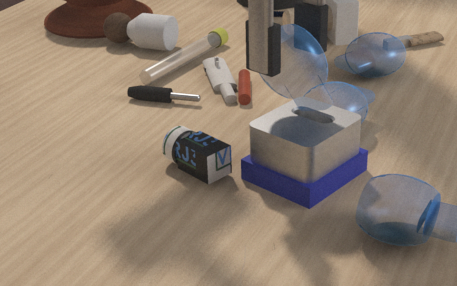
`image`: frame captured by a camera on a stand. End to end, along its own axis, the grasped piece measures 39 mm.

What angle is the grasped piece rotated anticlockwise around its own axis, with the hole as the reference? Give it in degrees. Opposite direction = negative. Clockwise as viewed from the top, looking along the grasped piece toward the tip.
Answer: 0
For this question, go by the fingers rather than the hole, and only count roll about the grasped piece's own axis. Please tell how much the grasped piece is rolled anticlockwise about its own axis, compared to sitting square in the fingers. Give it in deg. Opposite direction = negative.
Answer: -4
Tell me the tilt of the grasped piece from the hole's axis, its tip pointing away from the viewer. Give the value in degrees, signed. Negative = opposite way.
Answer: 4
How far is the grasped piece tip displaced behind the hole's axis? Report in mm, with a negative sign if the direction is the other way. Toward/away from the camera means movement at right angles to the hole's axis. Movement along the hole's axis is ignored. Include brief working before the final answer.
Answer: Tip at (316, 106), hole at (312, 114)
Gap along the axis ≈ 4.8 mm
Pushed straight in, it lands at (316, 115)
Its miss has a component of 1.0 px toward the viewer
Scale that way ≈ 0.95 px/mm
Offset = 1.0 / 0.95 = 1.1 mm
Answer: -1.1
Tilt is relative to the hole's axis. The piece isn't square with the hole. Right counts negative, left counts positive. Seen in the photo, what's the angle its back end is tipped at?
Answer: 28°
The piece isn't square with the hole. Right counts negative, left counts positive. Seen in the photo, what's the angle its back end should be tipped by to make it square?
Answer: -28°
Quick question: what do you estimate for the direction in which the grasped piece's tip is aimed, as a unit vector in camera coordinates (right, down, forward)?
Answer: [0.51, 0.76, 0.42]
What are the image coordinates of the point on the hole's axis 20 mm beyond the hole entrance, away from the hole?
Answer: (314, 74)
